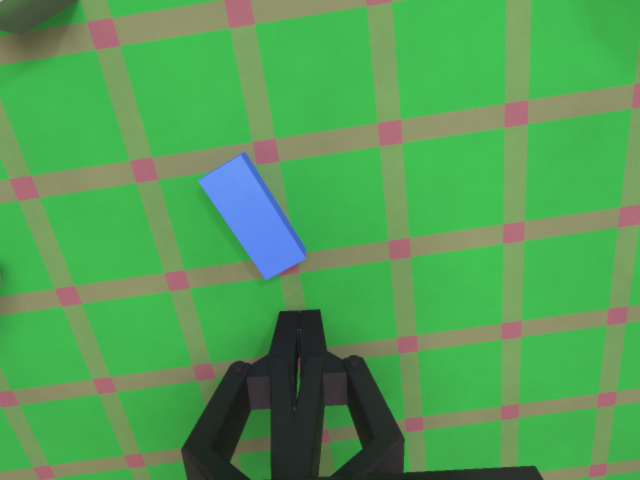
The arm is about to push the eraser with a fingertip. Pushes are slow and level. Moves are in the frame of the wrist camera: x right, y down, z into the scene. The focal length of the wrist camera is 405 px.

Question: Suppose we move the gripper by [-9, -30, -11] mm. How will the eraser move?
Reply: It slides along with almost no turn.

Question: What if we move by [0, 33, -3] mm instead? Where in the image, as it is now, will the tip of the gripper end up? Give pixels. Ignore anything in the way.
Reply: [300, 395]

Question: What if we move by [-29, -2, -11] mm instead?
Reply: [233, 325]

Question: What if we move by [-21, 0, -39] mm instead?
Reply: [240, 345]

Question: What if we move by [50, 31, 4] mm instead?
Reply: [405, 387]
